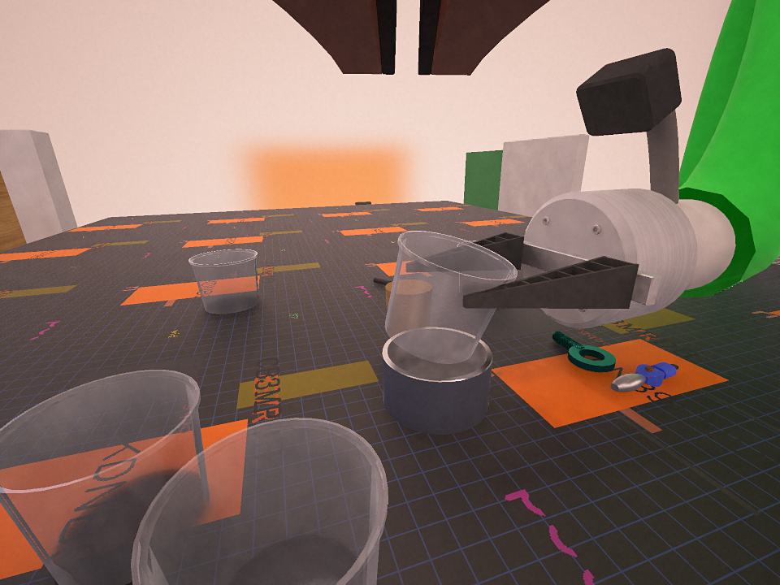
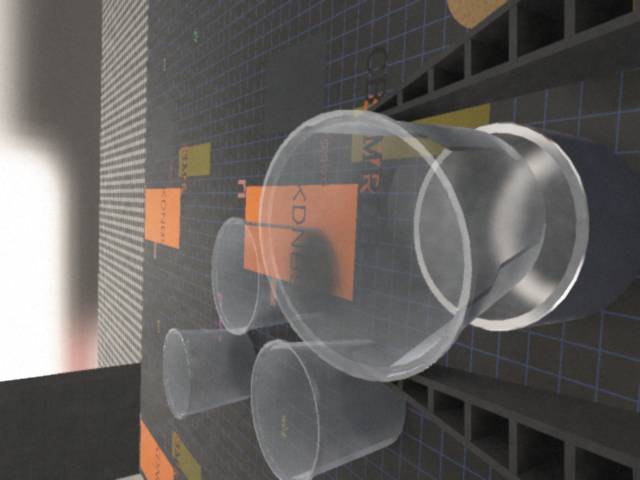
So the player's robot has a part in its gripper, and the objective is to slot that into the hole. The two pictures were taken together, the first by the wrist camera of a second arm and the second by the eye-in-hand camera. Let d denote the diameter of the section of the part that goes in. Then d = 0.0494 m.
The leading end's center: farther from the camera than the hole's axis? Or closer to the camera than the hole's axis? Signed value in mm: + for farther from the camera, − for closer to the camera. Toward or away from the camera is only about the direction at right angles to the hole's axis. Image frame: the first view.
1.0
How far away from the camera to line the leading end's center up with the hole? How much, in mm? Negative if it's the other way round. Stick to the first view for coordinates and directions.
-1.0
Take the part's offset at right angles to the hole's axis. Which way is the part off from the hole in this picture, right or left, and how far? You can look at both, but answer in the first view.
Left, 4.2 mm
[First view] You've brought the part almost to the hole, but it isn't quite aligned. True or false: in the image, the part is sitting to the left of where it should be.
True
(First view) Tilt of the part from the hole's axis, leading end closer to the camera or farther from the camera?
farther
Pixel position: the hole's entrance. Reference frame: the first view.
[436, 350]
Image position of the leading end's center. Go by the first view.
[429, 334]
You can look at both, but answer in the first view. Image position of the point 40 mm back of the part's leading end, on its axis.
[452, 267]
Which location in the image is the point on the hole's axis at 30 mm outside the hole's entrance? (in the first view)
[438, 298]
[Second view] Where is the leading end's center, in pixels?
[456, 216]
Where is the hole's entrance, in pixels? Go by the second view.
[485, 226]
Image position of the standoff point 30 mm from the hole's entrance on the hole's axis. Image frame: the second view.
[408, 225]
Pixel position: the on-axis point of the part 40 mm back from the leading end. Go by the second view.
[368, 243]
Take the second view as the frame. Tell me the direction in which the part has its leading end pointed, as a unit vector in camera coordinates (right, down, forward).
[0.69, -0.18, 0.70]
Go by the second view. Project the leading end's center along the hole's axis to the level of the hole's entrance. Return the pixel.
[476, 217]
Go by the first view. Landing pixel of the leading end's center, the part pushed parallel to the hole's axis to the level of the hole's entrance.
[428, 348]
